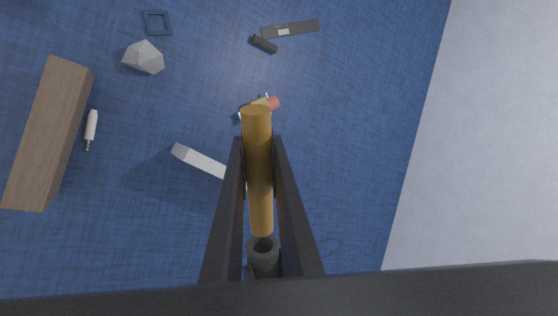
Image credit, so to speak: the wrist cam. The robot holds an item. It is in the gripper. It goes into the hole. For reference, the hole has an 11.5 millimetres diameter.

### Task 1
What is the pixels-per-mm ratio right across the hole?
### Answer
1.9

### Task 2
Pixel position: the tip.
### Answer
x=261, y=228

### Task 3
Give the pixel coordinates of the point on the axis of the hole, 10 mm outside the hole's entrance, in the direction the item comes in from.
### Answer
x=262, y=230

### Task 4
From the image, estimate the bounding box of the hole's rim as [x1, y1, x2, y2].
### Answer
[251, 236, 273, 253]

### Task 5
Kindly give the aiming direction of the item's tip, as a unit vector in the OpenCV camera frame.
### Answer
[0.00, 0.85, 0.53]

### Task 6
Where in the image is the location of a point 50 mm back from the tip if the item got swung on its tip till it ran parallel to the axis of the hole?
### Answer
x=258, y=134

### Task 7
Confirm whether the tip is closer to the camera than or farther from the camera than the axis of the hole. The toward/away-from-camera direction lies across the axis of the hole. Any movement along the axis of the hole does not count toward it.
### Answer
Closer

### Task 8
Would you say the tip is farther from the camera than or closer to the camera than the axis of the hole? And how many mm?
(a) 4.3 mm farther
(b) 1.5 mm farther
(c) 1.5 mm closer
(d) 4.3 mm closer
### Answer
d

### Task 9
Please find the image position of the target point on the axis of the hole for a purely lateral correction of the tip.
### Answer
x=261, y=221

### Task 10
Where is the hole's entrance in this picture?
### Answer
x=262, y=244

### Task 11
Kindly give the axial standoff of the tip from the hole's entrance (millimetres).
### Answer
16.3 mm

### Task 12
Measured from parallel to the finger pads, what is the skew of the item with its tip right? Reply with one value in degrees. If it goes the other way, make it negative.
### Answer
1

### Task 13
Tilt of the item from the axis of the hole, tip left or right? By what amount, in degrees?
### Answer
Right, 1°

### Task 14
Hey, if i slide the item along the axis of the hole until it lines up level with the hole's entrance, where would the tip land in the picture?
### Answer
x=262, y=251

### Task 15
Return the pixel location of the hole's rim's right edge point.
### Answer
x=273, y=243
